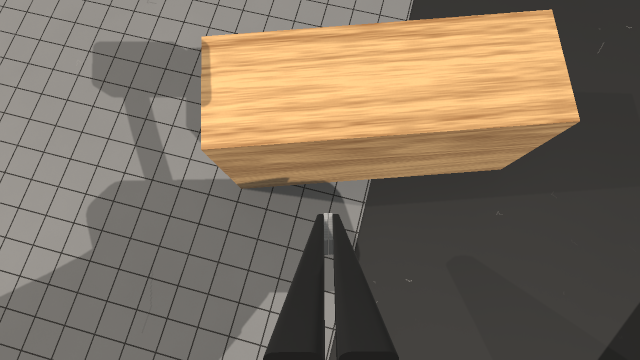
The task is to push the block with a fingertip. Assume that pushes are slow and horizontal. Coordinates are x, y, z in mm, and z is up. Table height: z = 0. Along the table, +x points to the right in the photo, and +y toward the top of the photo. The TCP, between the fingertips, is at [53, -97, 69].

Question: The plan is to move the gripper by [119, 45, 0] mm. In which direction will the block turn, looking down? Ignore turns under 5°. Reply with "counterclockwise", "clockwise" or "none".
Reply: none
